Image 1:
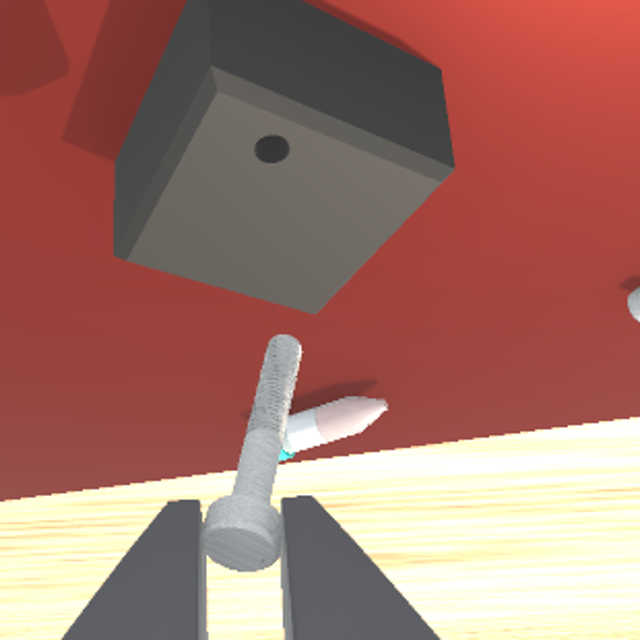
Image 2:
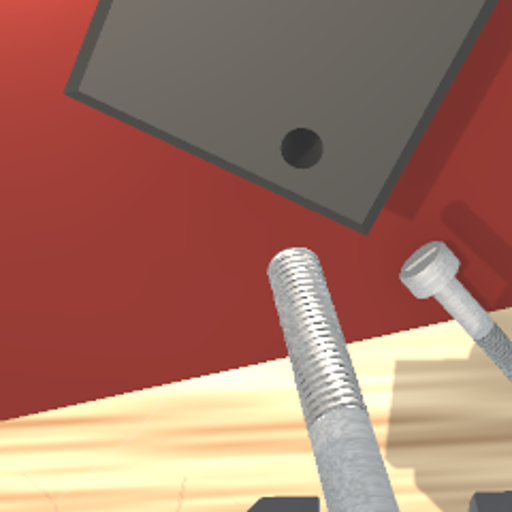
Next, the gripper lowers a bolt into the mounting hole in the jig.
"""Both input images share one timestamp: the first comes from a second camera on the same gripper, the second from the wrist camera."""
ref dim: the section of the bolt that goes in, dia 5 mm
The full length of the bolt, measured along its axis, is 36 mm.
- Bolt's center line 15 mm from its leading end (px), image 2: (328, 389)
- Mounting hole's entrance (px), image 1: (272, 149)

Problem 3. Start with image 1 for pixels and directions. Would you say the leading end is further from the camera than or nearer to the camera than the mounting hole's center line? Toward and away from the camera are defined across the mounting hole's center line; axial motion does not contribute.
Nearer

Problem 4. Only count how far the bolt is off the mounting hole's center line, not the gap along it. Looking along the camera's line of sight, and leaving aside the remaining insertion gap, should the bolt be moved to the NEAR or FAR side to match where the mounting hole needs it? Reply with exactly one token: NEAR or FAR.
FAR
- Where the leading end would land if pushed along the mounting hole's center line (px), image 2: (301, 155)
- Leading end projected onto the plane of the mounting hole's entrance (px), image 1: (272, 144)
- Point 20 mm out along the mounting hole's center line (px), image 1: (278, 256)
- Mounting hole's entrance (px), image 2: (302, 148)
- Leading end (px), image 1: (285, 347)
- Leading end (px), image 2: (293, 266)
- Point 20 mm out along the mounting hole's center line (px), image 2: (298, 198)

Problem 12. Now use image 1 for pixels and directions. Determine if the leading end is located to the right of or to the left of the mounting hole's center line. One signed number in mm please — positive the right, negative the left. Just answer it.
+0.2

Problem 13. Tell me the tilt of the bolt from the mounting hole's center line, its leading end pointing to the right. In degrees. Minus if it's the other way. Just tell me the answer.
+11

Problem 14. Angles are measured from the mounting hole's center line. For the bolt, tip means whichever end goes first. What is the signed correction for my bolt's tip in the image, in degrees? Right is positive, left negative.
-11°

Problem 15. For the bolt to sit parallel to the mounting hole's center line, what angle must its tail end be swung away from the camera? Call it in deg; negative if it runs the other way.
+19

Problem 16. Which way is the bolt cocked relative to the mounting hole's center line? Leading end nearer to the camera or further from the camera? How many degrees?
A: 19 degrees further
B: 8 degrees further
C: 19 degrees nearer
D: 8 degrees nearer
A
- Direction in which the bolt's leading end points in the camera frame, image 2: [-0.25, -0.65, 0.72]
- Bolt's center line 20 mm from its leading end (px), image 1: (262, 449)

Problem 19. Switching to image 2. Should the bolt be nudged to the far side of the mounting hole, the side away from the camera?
No
